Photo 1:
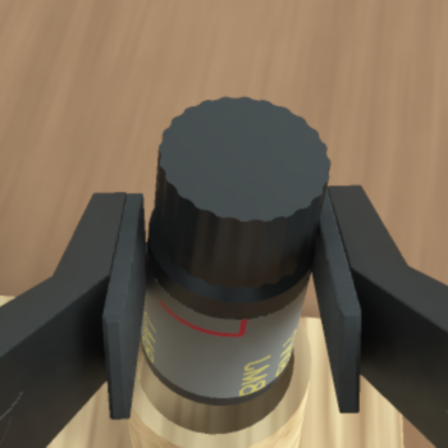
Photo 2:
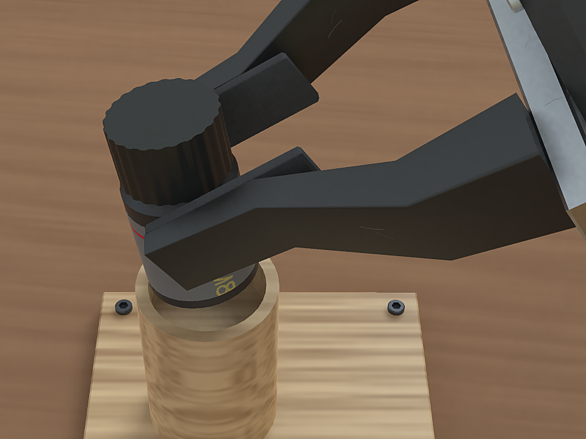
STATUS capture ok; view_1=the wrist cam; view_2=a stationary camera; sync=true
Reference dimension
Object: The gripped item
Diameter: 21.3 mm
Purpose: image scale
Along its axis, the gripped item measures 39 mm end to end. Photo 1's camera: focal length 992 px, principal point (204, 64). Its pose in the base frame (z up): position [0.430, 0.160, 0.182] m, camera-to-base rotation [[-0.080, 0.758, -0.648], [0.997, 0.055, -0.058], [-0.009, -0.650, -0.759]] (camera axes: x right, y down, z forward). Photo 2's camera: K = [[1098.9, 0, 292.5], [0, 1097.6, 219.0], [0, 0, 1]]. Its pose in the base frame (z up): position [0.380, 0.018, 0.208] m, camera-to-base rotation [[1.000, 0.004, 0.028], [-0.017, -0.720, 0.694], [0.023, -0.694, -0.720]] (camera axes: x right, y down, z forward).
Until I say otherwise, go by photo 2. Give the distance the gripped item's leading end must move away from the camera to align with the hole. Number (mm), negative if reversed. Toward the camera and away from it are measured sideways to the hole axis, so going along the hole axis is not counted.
0.0

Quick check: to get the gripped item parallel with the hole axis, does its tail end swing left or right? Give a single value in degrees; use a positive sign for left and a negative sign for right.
-9

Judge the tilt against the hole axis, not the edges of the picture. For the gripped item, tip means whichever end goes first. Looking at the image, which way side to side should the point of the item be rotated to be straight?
Left

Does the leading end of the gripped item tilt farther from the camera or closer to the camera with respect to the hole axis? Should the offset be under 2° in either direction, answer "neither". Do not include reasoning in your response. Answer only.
Closer
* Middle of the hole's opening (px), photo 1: (214, 355)
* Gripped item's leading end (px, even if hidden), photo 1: (214, 345)
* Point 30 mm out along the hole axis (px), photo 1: (214, 248)
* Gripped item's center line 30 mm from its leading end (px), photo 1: (237, 204)
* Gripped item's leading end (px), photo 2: (205, 275)
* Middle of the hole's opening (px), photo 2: (207, 284)
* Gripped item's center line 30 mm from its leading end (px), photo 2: (172, 152)
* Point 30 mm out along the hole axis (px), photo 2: (201, 172)
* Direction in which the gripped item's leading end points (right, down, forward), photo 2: [0.14, 0.74, 0.66]
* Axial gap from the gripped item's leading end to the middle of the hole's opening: 2.8 mm
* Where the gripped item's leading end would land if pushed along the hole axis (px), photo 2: (206, 284)
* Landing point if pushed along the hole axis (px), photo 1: (214, 353)
